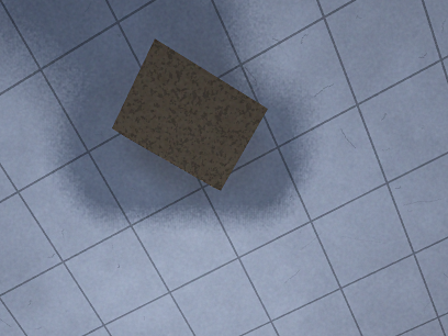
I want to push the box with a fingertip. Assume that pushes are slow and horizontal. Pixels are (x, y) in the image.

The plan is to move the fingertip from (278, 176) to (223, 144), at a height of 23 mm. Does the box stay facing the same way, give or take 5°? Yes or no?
Yes
